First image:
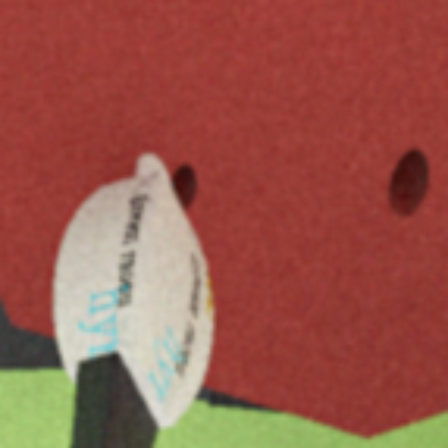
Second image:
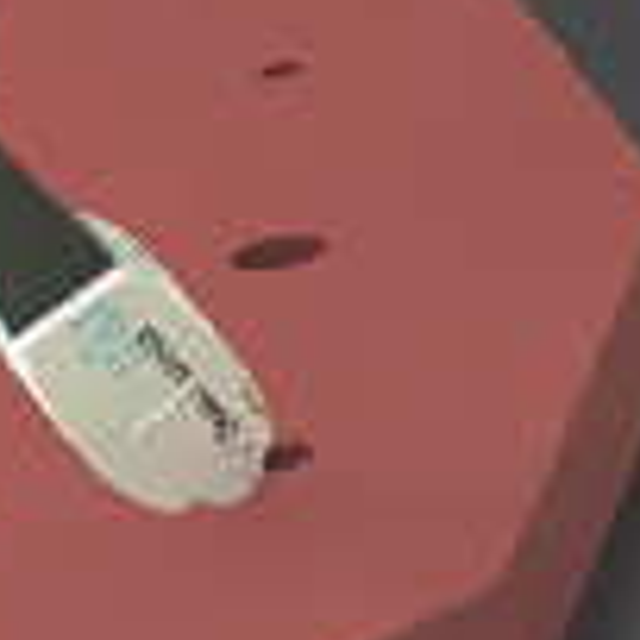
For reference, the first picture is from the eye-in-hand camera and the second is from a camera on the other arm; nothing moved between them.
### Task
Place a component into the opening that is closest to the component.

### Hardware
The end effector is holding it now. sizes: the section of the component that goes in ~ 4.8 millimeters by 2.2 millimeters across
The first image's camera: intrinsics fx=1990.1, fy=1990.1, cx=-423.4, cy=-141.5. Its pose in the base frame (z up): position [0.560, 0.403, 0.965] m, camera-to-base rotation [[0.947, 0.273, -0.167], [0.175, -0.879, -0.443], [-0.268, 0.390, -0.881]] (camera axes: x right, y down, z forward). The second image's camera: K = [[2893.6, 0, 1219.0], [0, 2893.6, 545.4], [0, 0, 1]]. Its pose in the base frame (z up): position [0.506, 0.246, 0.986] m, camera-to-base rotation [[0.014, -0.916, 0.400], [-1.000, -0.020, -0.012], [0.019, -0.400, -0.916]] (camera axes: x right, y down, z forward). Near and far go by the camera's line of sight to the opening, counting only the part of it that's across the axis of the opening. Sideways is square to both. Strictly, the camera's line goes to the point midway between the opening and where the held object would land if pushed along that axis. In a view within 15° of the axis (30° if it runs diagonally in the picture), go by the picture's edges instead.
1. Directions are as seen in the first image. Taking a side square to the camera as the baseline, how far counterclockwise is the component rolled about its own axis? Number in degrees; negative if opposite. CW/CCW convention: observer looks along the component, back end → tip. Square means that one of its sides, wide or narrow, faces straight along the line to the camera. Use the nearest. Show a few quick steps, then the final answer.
Across its tip, its midline runs from [148, 171] to [164, 167]
Square to the camera, that would run from [148, 167] to [164, 171]
So it's rolled about 33° counterclockwise
Answer: 33

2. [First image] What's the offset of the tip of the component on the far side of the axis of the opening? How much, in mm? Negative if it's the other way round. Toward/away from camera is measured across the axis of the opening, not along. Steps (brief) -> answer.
The first image: tip at [156, 169], opening at [182, 188]
The second image: tip at [238, 488], opening at [277, 457]
Let g be the gap along the axis, d the offset away from the first image's camera, and s the offset to the right in the first image
s ≈ -1.3 mm
In the first image it looks -2.4 mm out along the axis: 0.59 g + 0.8 d = -2.4
In the second image it looks -3.1 mm across the axis (right is positive): 0.99 d - 0.17 s = -3.1
Solving: g = 0.5 mm, d = -3.4 mm
Answer: -3.4

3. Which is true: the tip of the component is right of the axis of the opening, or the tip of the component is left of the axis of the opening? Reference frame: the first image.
left

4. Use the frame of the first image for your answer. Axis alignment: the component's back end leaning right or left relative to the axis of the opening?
left

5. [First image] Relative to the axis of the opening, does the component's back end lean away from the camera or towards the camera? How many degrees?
11 degrees towards

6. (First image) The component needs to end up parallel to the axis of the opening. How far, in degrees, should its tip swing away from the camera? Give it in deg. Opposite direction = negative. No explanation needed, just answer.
-11

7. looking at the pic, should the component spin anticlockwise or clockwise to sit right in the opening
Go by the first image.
clockwise

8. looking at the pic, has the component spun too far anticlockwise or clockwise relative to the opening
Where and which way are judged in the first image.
anticlockwise

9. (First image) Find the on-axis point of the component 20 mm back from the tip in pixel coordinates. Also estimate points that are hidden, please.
[135, 293]

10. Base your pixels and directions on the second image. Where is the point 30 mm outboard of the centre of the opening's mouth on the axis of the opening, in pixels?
[133, 133]

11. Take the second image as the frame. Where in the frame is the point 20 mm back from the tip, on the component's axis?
[135, 374]

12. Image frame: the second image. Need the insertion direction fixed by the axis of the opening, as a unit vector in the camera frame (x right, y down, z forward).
[0.03, 0.63, 0.78]

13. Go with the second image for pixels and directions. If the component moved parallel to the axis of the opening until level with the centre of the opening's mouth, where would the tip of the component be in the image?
[240, 493]

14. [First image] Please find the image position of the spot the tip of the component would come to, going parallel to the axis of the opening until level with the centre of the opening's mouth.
[154, 166]

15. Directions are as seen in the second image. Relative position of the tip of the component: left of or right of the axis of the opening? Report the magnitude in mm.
3.1 mm left

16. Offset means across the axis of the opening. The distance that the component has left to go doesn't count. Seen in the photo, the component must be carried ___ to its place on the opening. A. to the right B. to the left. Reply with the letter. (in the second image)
A
